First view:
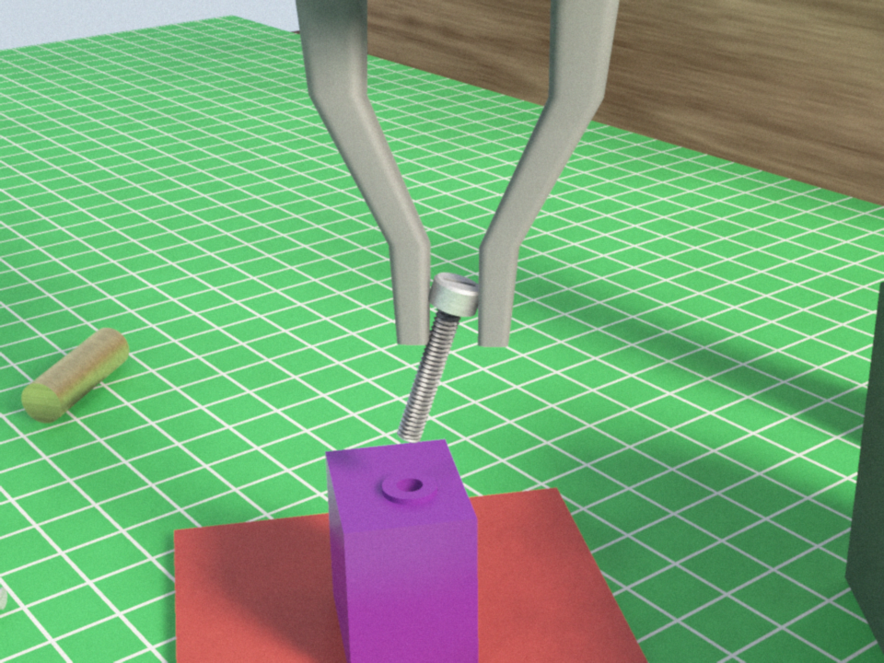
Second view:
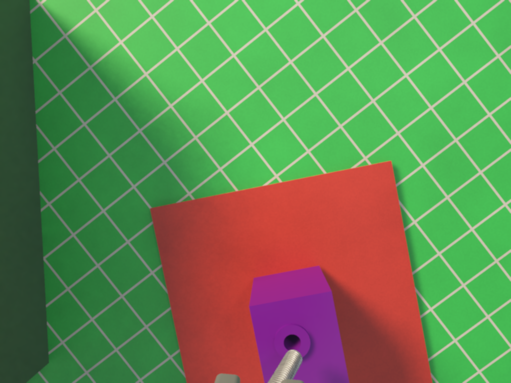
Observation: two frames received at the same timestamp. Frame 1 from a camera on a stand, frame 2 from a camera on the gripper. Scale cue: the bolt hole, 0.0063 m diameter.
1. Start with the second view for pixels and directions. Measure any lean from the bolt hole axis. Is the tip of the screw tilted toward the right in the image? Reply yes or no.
yes
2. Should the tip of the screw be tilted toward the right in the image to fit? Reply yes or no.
no
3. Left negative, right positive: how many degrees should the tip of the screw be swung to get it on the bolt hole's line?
-18.4°
